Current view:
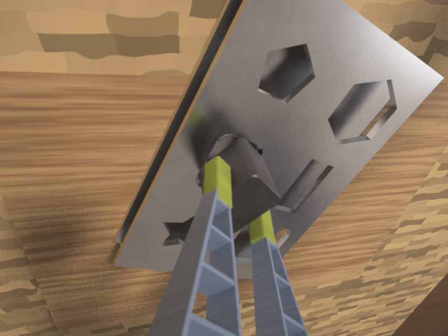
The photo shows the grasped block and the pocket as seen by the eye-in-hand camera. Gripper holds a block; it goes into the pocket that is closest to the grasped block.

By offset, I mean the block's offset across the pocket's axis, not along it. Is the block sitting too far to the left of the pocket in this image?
No

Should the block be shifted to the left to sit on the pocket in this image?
Yes

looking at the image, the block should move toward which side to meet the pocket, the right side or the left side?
the left side

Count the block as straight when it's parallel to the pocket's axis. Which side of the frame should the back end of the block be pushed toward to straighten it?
Right

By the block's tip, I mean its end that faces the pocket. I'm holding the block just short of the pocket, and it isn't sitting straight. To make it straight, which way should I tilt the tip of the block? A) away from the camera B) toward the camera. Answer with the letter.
B

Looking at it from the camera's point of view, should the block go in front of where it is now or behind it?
behind

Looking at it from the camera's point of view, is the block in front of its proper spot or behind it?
front

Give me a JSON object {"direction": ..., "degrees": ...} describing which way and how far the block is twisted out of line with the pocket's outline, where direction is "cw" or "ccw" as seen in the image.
{"direction": "cw", "degrees": 22}
